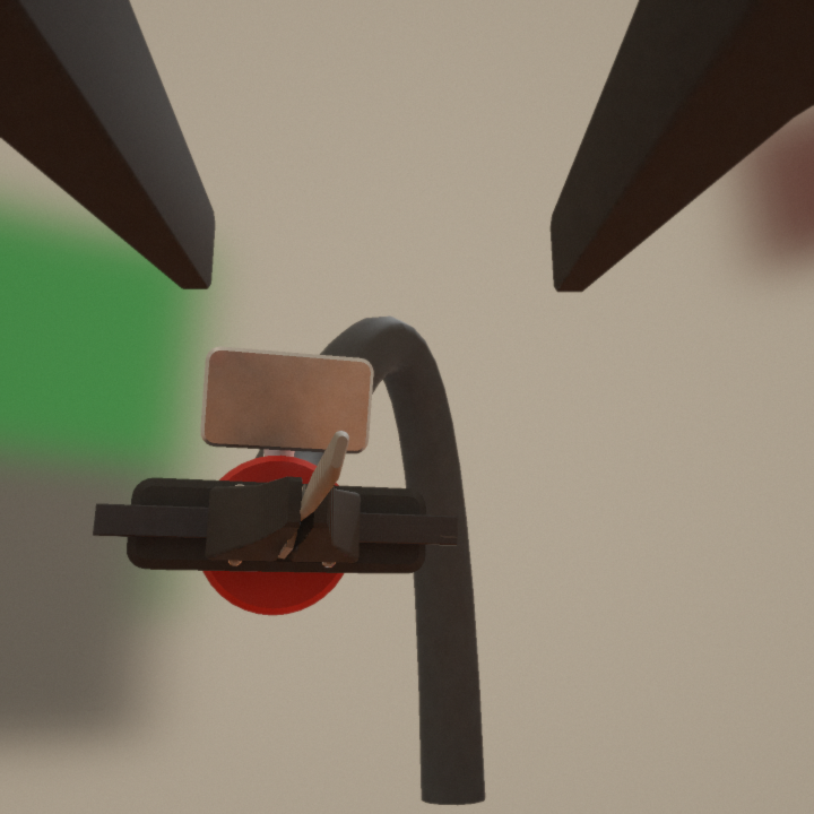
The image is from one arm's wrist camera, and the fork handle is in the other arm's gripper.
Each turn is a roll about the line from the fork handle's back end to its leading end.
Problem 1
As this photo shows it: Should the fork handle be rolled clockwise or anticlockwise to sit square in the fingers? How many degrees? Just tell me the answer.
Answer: 13° anticlockwise
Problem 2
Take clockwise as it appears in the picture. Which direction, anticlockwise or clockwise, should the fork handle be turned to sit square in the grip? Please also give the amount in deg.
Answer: 13° anticlockwise
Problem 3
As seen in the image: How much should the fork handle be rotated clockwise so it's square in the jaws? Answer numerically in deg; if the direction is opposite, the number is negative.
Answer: -13
